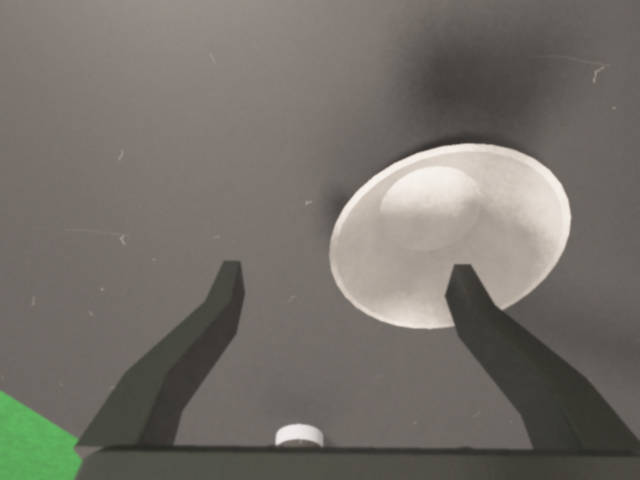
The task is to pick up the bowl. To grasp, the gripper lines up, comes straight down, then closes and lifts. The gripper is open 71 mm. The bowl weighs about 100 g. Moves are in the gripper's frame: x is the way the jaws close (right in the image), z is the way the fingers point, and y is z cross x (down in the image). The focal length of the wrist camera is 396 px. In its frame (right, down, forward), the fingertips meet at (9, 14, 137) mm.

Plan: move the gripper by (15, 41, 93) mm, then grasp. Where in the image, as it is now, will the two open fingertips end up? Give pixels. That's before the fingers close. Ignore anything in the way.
(299, 221) and (419, 222)

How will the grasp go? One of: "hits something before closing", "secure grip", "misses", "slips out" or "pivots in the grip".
pivots in the grip

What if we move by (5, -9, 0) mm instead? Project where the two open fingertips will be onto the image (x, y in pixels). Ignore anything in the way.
(256, 258) and (470, 261)

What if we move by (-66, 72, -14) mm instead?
(102, 420) and (268, 422)

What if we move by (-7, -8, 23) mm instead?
(231, 219) and (419, 222)

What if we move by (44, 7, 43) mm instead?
(360, 222) and (520, 225)

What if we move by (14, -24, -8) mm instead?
(279, 238) and (522, 242)

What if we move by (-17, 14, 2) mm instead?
(202, 301) and (393, 303)

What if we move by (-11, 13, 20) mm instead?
(227, 267) and (403, 270)

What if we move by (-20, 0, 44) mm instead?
(213, 207) and (377, 209)
